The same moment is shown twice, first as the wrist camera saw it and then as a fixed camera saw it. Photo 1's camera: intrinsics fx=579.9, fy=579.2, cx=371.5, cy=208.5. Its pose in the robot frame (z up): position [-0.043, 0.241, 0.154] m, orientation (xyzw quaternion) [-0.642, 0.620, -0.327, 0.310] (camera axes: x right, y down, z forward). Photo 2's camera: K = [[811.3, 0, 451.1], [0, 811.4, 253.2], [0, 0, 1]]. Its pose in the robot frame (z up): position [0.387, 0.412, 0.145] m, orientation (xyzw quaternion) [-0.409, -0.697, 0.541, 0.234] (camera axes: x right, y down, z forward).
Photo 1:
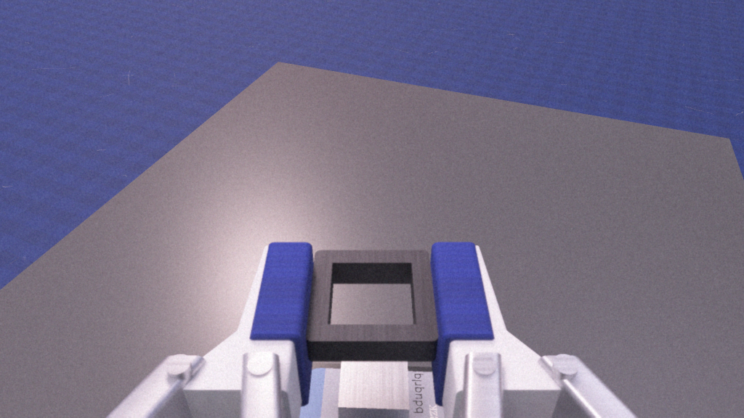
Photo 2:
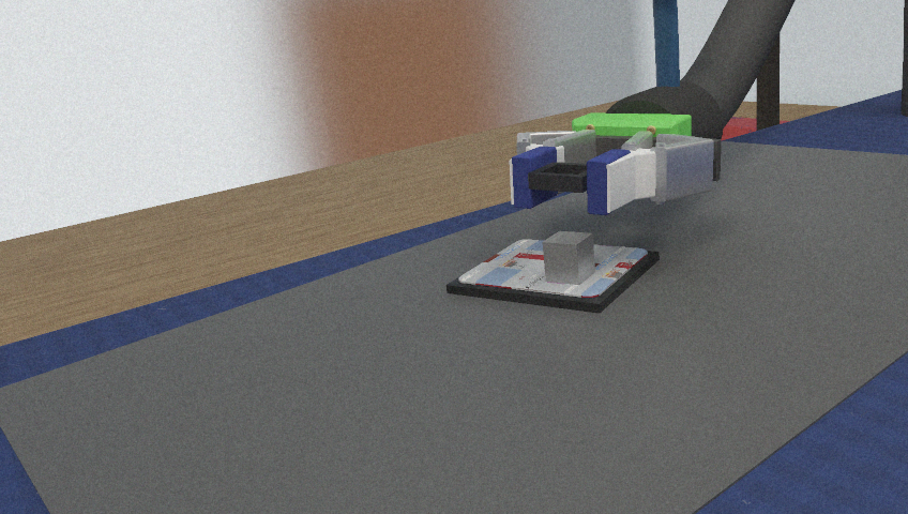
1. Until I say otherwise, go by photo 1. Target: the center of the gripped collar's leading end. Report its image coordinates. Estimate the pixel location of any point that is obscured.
[371, 313]
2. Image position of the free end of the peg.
[374, 378]
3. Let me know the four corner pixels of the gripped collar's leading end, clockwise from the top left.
[317, 271], [426, 271], [436, 362], [307, 362]
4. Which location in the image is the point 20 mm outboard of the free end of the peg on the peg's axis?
[377, 327]
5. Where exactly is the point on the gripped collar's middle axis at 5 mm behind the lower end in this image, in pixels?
[371, 298]
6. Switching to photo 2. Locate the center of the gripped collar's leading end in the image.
[567, 184]
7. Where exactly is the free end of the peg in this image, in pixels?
[567, 237]
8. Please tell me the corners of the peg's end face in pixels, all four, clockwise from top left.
[542, 242], [559, 230], [592, 233], [576, 244]
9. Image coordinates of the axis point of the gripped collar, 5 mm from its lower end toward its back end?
[567, 174]
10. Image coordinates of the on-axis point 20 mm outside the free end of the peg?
[564, 197]
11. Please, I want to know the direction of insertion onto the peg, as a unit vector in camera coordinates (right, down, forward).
[0.12, 0.94, 0.31]
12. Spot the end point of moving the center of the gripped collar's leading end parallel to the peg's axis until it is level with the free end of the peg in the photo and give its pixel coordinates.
[571, 237]
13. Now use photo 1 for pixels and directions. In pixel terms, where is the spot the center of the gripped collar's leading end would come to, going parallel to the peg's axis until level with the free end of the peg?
[368, 382]
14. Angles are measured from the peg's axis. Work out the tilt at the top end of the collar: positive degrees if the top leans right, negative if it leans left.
-2°
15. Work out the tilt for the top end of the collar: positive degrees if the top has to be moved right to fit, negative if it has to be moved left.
+2°
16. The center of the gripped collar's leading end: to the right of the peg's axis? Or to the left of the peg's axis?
left
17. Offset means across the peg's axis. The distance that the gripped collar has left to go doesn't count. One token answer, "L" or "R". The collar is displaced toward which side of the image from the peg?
L
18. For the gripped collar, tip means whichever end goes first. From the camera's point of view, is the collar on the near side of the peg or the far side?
The near side.
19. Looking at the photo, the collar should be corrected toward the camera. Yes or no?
No
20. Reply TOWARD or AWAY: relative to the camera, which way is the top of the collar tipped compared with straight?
TOWARD
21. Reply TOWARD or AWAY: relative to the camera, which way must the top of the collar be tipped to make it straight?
AWAY
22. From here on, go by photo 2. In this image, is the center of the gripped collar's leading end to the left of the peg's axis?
no
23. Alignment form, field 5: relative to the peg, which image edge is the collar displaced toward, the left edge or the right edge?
Right edge
